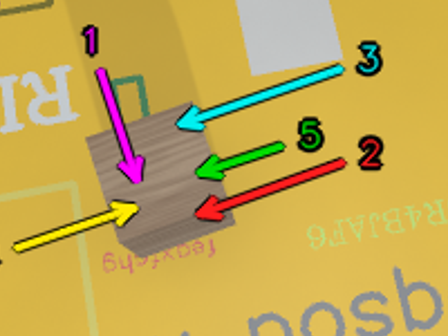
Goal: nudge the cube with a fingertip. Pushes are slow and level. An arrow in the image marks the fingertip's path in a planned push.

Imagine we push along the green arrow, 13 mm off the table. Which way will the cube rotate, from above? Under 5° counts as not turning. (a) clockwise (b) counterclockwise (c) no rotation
c
